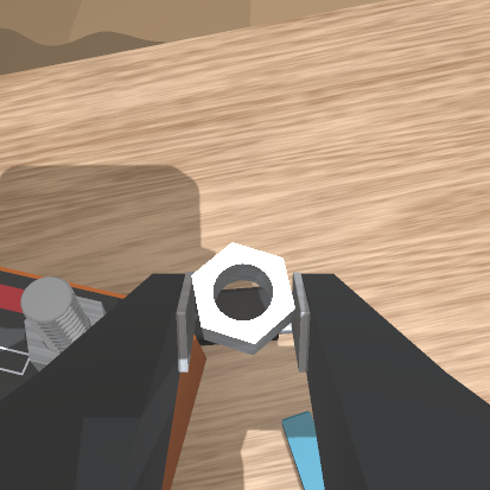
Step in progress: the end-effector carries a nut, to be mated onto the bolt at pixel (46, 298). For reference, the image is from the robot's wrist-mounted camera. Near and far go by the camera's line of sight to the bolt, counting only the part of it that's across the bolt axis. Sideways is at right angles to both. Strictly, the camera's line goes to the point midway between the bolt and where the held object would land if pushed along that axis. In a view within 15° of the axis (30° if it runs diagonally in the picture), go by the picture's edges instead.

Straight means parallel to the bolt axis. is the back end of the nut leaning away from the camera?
no
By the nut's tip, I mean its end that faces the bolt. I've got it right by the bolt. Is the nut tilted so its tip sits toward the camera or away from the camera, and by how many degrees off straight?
Tip away from the camera, 10°
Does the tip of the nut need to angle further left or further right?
Further left
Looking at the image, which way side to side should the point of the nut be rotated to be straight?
Left
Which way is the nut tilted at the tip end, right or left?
Right
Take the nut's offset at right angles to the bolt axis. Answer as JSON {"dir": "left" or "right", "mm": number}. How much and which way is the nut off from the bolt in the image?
{"dir": "right", "mm": 40}
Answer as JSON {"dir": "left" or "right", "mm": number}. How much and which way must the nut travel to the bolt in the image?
{"dir": "left", "mm": 40}
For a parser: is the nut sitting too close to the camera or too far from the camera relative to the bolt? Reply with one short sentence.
It is too close to the camera.
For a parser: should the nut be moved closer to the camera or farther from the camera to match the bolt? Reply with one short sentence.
It should be moved farther from the camera.
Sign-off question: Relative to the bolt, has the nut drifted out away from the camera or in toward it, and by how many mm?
In toward the camera, 18 mm
